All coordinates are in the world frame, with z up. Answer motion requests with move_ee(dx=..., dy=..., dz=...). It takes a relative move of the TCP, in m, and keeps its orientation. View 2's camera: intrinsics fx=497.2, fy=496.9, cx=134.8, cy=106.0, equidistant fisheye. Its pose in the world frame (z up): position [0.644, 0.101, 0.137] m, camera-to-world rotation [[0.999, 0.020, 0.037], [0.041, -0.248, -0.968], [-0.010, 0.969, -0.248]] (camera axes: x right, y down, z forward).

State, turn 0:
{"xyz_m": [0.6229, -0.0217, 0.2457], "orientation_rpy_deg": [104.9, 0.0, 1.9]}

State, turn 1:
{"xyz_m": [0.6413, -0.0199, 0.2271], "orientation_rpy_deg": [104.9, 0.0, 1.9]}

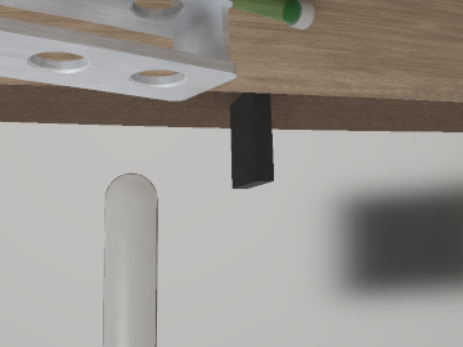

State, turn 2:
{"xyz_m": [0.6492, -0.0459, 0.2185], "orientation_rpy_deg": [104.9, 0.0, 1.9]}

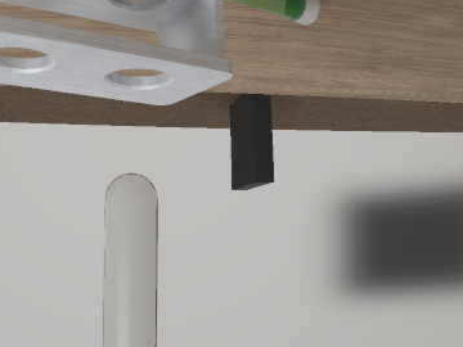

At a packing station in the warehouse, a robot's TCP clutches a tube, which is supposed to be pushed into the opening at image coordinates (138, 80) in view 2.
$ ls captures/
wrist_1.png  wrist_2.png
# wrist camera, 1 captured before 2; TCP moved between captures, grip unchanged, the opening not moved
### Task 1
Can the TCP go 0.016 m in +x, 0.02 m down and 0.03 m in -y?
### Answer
move_ee(dx=0.0160, dy=-0.0300, dz=-0.0200)

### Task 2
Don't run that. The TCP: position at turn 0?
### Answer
[0.6229, -0.0217, 0.2457]
